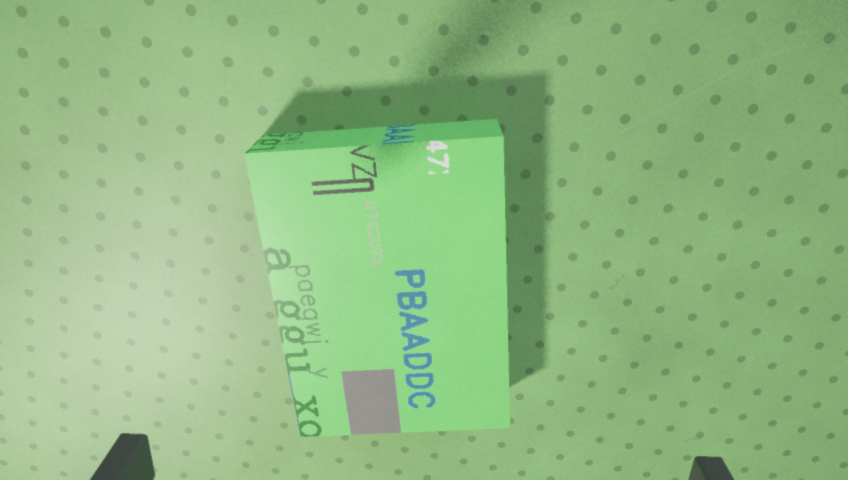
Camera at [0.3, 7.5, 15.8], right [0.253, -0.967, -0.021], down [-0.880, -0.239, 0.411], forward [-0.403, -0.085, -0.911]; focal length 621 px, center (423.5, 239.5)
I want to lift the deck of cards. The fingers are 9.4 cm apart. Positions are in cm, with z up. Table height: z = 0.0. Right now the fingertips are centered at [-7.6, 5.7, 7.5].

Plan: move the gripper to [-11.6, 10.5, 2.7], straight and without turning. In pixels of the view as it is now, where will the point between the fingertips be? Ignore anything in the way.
[210, 406]

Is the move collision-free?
Yes

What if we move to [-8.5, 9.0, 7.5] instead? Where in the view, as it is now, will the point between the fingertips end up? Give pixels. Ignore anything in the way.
[228, 463]
